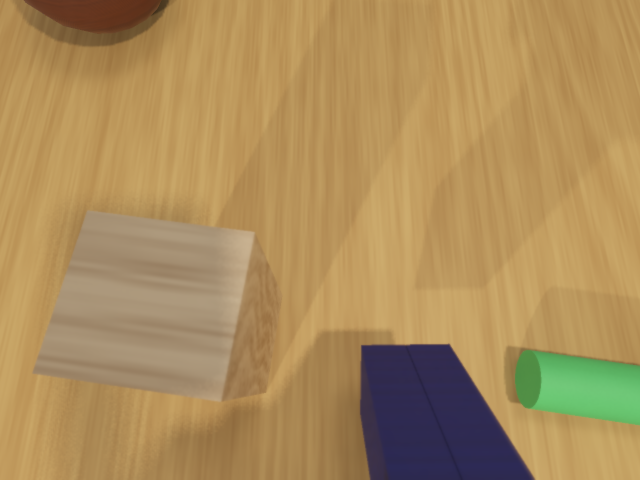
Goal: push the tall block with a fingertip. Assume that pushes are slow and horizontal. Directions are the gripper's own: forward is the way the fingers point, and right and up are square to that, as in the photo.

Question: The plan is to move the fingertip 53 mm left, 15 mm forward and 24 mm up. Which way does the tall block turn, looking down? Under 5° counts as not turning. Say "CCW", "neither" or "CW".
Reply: CCW
